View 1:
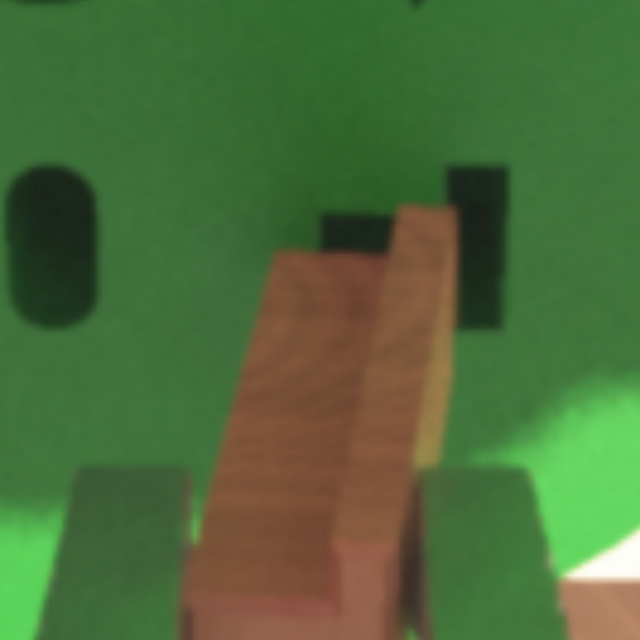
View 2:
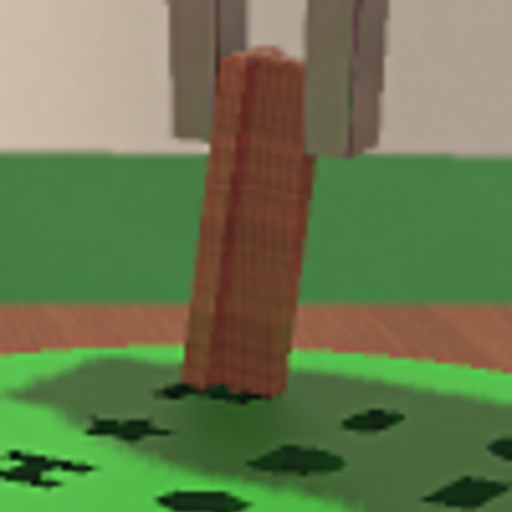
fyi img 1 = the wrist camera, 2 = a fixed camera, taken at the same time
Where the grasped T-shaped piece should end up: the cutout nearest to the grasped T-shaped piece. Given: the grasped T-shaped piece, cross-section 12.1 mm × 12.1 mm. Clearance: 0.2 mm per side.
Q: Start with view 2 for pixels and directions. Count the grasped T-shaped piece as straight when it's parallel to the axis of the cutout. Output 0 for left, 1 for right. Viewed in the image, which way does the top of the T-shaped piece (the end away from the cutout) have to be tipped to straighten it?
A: 0
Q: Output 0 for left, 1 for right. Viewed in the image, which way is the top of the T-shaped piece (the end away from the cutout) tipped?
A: 1
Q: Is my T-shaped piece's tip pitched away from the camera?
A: Yes.
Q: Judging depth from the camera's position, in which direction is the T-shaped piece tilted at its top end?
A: Toward the camera's position
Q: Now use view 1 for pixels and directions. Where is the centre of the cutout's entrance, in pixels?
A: (412, 249)
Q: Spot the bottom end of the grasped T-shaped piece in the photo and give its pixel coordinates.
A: (365, 280)
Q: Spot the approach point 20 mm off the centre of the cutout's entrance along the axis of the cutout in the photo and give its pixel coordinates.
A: (417, 388)
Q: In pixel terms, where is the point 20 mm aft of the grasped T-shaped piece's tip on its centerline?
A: (336, 415)
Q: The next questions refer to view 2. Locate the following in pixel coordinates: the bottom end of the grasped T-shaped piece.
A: (238, 388)
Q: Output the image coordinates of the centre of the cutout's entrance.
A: (211, 392)
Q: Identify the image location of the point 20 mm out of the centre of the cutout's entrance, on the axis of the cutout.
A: (217, 252)
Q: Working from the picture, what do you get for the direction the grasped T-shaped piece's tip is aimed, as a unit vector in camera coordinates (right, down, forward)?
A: [-0.10, 0.96, 0.24]
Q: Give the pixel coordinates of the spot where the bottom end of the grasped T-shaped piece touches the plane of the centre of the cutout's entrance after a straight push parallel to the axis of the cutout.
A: (238, 393)
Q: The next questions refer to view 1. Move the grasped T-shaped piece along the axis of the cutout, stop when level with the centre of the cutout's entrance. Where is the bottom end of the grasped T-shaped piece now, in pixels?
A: (365, 276)
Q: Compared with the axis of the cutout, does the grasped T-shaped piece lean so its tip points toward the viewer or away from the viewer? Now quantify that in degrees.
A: 1° away
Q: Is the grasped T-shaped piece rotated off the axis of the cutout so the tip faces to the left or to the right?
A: Right
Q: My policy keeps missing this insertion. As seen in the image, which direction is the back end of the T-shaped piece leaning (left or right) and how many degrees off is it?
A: Left, 5 degrees
